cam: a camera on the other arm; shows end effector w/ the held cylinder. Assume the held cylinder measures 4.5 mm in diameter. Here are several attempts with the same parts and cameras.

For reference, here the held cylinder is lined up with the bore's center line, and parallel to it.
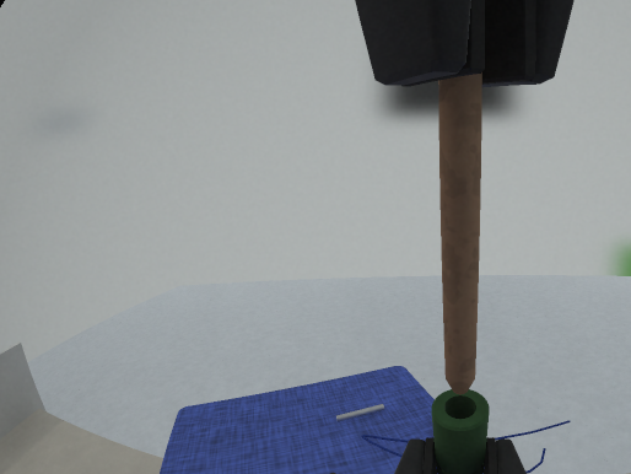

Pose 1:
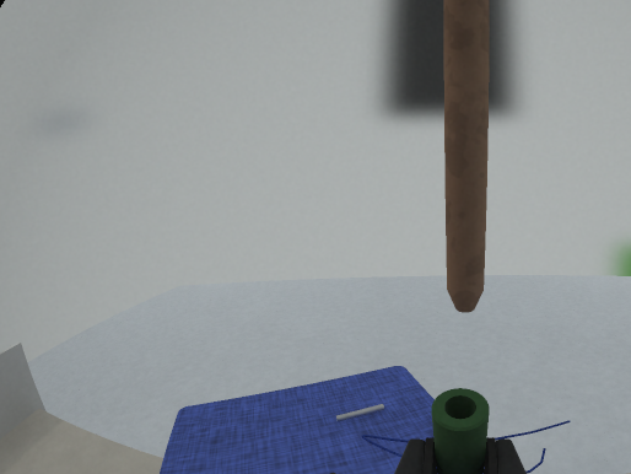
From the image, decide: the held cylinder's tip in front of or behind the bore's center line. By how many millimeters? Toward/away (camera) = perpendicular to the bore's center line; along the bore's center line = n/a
In front, 1.0 mm
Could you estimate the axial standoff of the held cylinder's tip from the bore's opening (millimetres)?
19.6 mm

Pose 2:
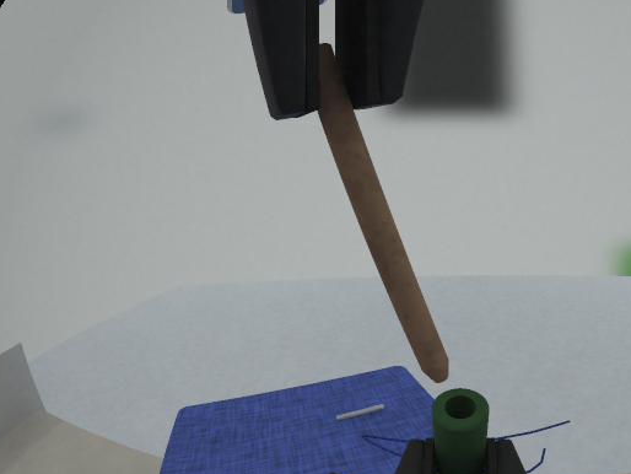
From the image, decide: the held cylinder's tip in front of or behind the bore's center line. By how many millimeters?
Behind, 2.0 mm
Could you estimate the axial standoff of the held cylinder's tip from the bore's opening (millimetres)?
4.7 mm

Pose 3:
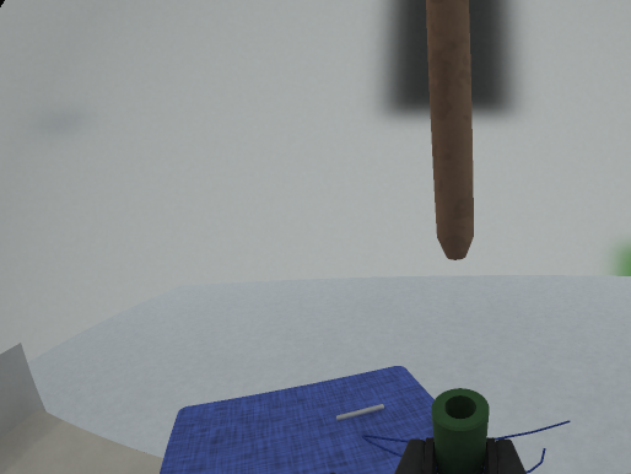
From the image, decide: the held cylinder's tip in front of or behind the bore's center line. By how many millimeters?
Behind, 1.5 mm
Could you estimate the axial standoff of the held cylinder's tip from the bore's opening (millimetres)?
25.5 mm

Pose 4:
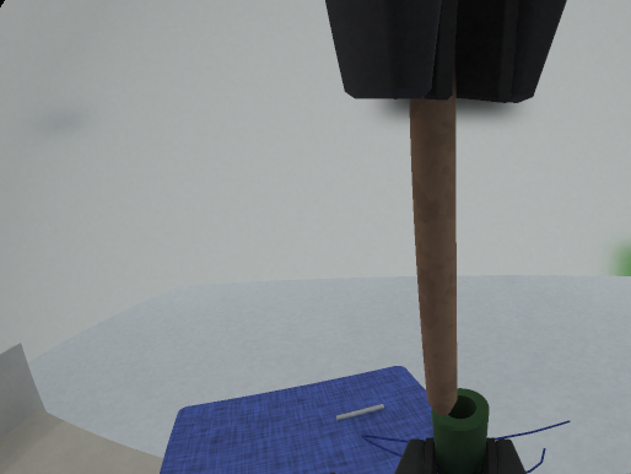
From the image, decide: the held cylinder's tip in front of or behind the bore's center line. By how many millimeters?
In front, 2.6 mm
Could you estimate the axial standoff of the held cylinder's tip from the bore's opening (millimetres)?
2.4 mm

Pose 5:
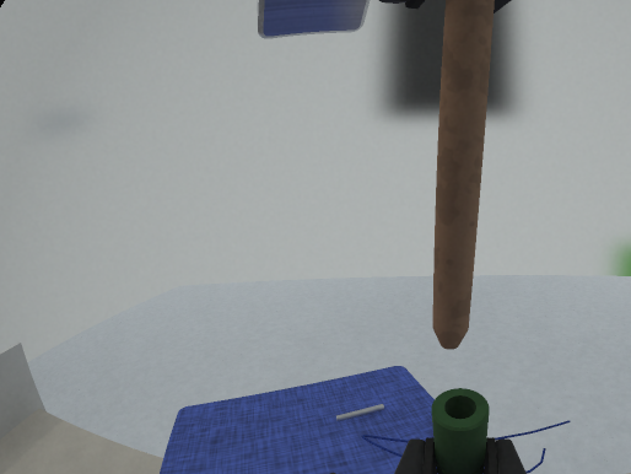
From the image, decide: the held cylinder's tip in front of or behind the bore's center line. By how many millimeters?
In front, 2.5 mm
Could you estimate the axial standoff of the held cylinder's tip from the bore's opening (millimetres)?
15.1 mm

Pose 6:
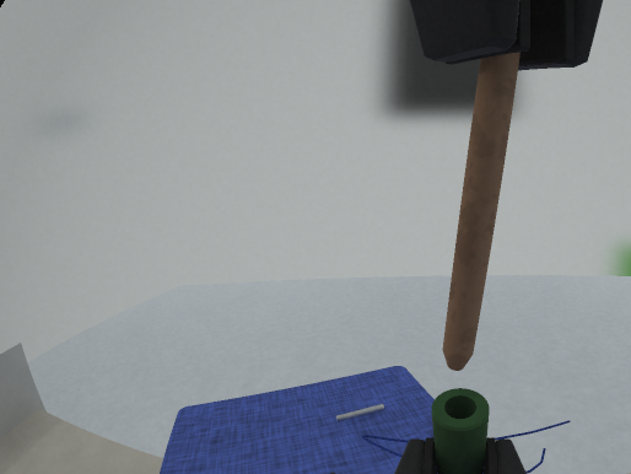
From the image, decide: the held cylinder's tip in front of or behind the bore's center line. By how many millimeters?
Behind, 1.0 mm
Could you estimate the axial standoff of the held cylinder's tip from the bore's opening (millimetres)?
8.2 mm

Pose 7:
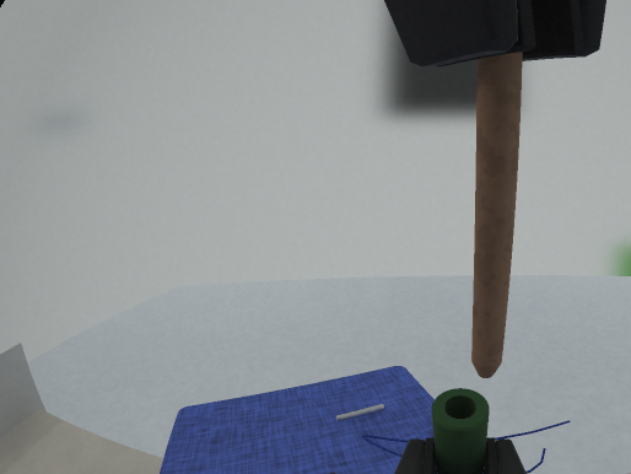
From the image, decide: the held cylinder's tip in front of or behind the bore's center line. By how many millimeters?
Behind, 1.1 mm
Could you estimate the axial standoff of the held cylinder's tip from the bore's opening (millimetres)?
6.8 mm
